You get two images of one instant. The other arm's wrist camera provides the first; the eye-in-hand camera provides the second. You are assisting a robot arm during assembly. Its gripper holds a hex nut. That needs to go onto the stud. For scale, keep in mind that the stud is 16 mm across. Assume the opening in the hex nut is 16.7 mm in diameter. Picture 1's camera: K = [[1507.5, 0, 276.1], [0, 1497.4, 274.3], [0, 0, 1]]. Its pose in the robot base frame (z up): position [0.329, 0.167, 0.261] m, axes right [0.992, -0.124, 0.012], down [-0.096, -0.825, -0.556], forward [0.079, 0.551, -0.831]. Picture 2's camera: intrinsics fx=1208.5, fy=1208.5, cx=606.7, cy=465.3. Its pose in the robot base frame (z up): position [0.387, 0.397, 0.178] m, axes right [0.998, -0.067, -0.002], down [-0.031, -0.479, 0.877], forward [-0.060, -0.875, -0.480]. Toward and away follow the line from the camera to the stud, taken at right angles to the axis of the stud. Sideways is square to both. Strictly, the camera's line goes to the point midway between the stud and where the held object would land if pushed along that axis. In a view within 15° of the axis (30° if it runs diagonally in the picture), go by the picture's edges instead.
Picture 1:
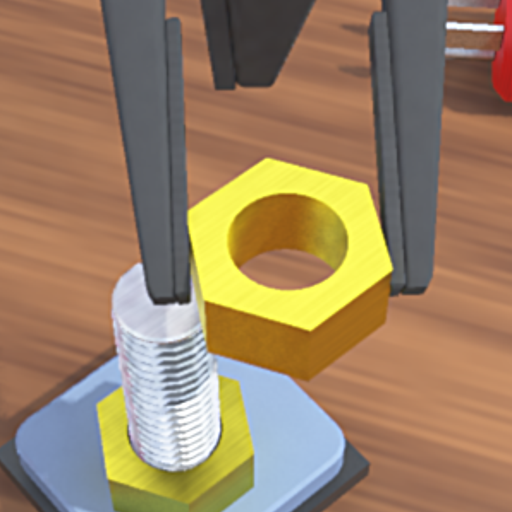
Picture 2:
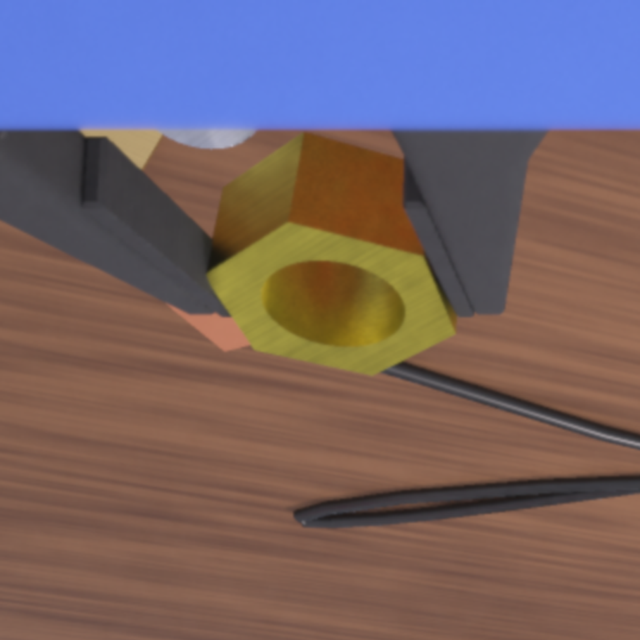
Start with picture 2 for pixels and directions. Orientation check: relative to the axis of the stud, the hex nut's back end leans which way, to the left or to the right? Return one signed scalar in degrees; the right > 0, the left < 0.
-1

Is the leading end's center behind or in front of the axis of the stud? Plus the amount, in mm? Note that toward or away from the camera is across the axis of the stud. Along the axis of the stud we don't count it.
behind, 1 mm

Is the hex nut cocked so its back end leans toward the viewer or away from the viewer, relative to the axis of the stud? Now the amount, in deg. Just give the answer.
toward, 1 deg

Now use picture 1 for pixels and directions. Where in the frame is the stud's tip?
x=162, y=297

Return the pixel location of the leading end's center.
x=286, y=296

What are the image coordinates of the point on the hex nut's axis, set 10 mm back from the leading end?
x=287, y=255

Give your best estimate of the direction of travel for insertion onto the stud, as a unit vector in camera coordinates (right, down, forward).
[-0.01, 0.56, 0.83]

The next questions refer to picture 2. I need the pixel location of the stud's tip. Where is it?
x=195, y=106

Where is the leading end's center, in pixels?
x=346, y=217

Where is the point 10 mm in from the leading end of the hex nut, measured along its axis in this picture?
x=337, y=281

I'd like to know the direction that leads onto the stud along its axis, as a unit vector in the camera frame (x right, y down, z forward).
[0.00, -0.88, 0.48]

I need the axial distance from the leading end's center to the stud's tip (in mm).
11 mm

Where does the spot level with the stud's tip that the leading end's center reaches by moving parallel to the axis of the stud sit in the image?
x=355, y=151

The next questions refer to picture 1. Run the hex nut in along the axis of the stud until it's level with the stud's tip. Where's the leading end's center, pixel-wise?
x=285, y=335
